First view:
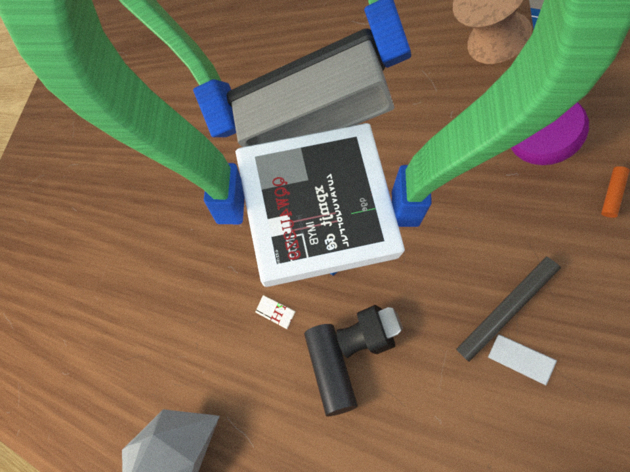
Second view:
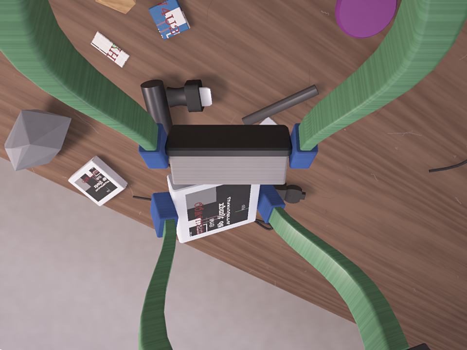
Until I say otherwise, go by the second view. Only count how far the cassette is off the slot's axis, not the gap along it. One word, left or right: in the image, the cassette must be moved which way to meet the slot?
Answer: right
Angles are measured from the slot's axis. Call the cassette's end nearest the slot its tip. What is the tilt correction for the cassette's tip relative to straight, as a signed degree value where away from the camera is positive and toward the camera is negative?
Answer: +7.5°
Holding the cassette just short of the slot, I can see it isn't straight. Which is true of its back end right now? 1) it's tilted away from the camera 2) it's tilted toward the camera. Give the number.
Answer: 1
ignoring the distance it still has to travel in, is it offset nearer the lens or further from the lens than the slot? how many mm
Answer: further from the lens, 4.3 mm
